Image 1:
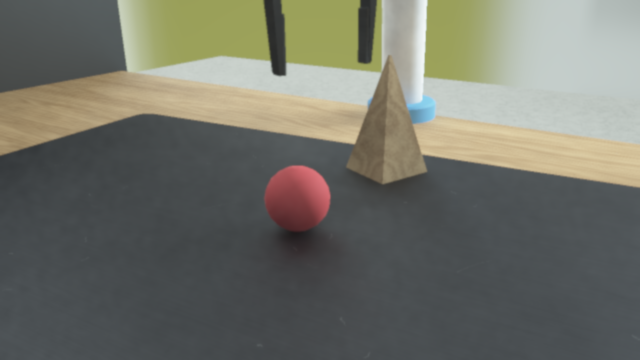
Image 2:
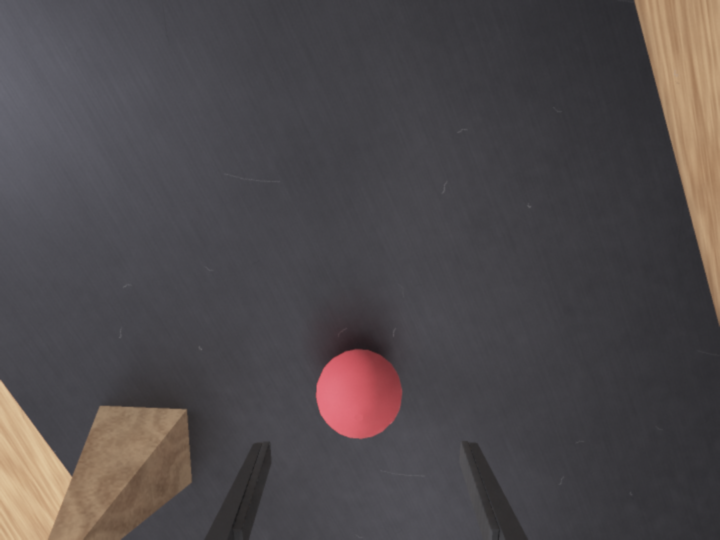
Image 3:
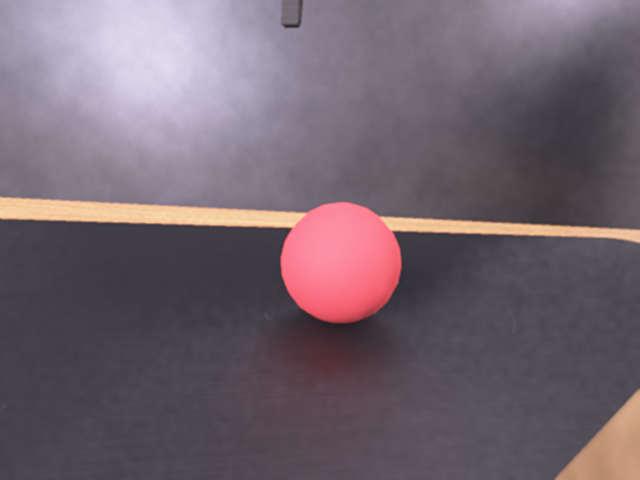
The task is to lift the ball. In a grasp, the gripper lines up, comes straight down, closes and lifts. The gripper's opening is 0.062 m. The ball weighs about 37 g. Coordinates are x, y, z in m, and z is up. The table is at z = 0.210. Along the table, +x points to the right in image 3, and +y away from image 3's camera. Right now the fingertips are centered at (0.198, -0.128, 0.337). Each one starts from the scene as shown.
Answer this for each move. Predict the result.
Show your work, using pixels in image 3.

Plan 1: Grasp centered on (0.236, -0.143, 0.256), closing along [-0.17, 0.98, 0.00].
Open fingertips: (330, 202) and (369, 225)
Their height above the table: 0.046 m
Way in: clear.
The fingers overlap it by 0.003 m from their tips.
They meet a corner or a slope.
That's too steep for friction to hold.
Answer: It slips out of the fingers as they lift.

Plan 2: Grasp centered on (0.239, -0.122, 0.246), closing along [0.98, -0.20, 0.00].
Open fingertips: (283, 221) and (416, 234)
Their height above the table: 0.036 m
Way in: clear.
The fingers overlap it by 0.007 m from their tips.
They meet a corner or a slope.
That's too steep for friction to hold.
Answer: It slips out as the fingers close.
